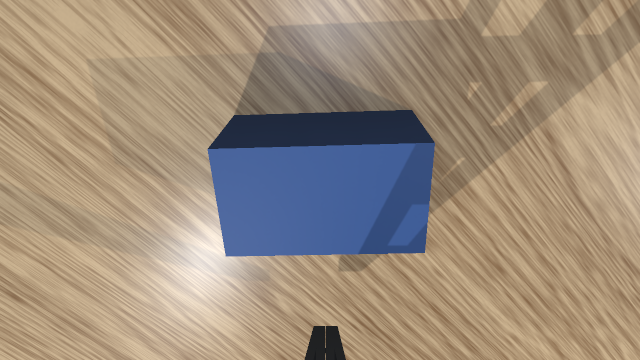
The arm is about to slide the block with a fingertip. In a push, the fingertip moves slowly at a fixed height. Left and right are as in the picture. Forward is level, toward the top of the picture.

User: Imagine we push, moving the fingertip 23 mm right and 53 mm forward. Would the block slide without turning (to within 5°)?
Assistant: No

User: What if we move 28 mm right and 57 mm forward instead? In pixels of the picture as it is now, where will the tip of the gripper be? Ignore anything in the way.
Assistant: (451, 148)
